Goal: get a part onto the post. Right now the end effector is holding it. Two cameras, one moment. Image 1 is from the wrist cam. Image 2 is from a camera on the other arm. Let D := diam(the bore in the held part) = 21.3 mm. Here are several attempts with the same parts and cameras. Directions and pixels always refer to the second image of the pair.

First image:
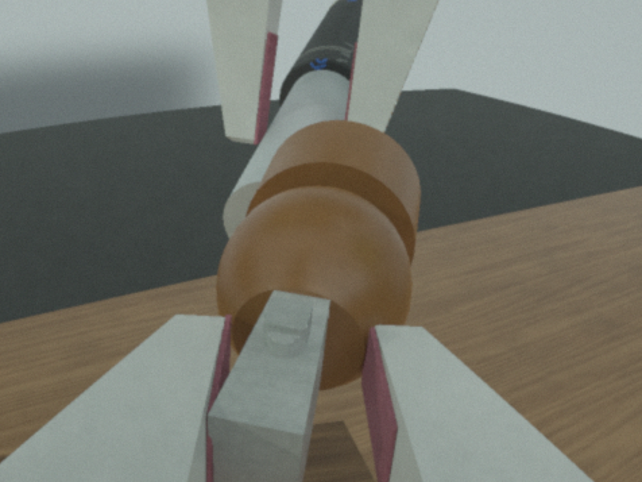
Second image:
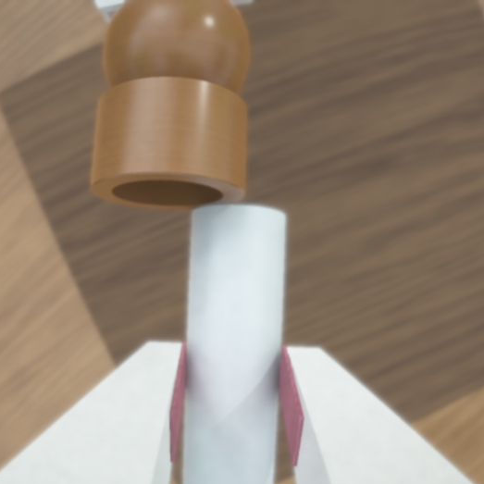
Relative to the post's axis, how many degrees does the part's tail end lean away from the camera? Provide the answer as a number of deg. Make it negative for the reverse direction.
0.0
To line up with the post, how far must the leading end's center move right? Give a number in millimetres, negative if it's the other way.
14.4
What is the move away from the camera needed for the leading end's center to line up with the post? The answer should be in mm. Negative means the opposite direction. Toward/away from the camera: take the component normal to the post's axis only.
10.6
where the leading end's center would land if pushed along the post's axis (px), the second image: [167, 201]

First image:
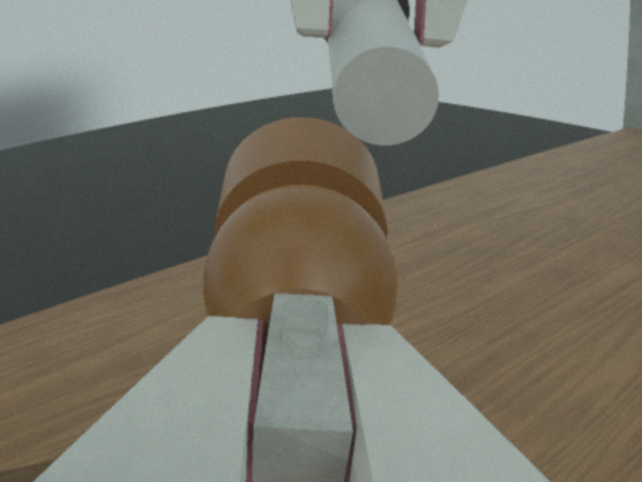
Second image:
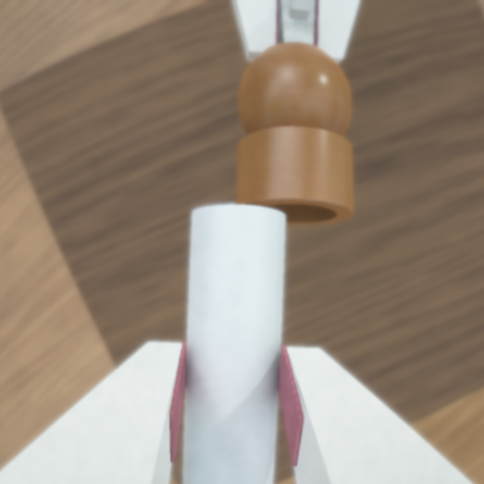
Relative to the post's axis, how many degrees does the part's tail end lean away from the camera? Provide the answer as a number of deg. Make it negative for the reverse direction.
1.2
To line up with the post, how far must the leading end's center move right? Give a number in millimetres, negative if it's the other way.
-12.8
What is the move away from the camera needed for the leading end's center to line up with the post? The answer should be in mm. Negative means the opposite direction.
-19.1
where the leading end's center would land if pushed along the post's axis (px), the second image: [294, 231]

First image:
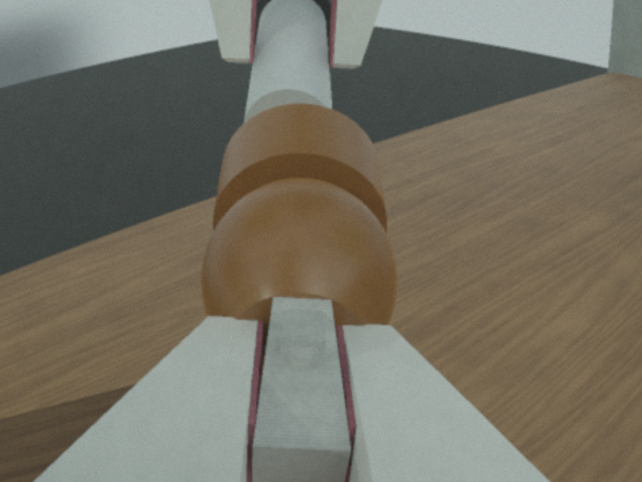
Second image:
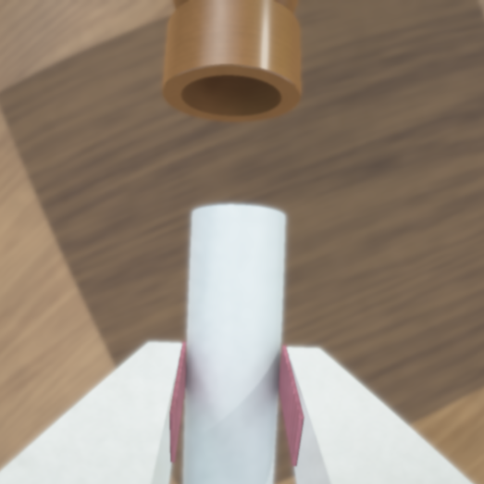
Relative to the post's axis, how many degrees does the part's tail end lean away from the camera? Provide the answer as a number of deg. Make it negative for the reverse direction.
0.0
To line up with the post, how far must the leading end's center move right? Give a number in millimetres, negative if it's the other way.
2.4
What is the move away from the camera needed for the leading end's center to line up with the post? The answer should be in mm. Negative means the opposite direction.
4.7
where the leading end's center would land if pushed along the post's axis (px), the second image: [227, 209]

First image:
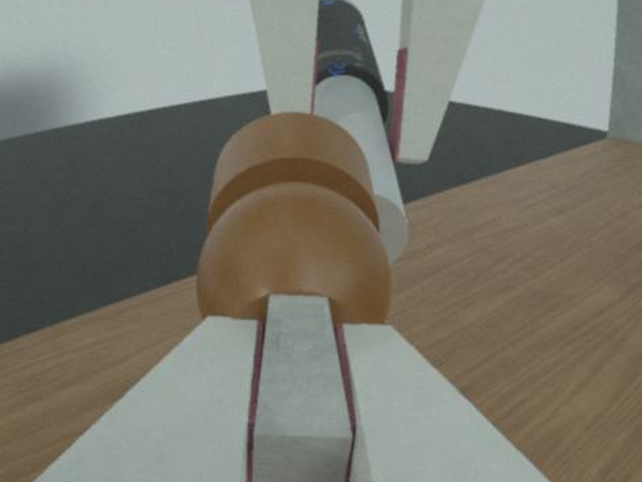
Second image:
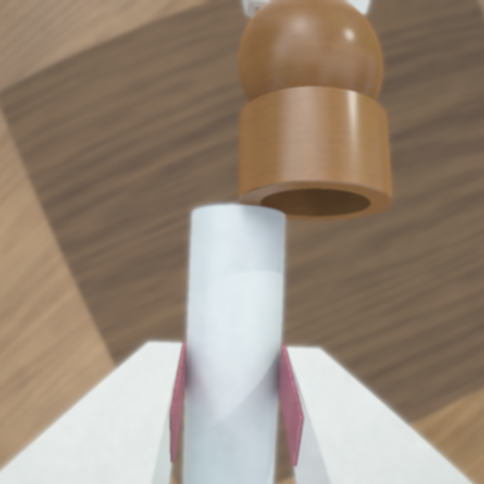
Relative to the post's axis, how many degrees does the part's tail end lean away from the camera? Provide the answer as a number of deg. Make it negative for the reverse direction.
1.8
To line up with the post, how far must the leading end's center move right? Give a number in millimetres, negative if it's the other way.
-15.3
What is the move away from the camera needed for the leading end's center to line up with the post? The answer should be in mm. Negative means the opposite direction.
9.7
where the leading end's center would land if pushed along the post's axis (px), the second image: [315, 207]
